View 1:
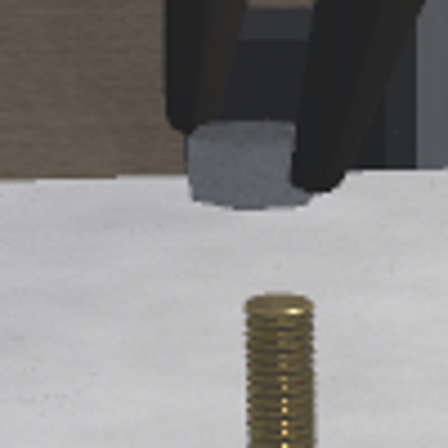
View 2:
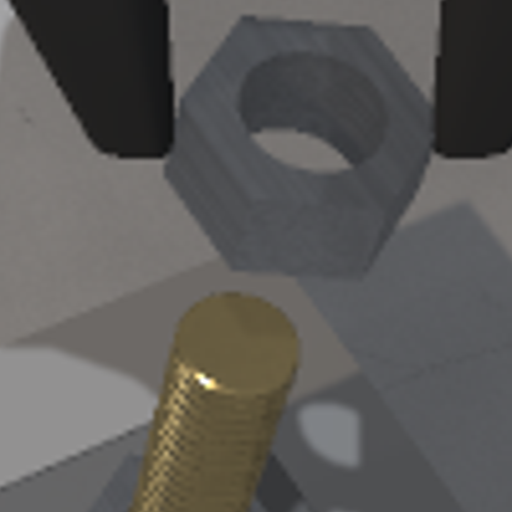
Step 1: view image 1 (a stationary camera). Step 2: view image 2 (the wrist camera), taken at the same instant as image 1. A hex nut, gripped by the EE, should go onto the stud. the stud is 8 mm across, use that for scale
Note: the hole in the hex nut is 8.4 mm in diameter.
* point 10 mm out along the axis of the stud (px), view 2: (269, 242)
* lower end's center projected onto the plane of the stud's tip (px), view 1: (257, 305)
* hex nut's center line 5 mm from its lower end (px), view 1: (254, 150)
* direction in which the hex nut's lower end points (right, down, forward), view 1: [-0.02, 0.91, 0.40]
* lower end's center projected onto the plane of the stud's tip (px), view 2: (253, 310)
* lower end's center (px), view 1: (255, 196)
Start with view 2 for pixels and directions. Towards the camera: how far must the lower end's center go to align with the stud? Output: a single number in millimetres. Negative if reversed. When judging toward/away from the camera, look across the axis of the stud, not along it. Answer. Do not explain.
+2.6
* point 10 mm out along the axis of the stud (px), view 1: (277, 212)
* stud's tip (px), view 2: (239, 341)
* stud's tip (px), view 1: (279, 302)
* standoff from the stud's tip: 12.1 mm
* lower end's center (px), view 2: (290, 187)
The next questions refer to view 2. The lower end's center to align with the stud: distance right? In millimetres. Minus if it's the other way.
-0.3
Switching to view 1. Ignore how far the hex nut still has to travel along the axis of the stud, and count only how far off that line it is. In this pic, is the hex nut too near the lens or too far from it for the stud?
Too near
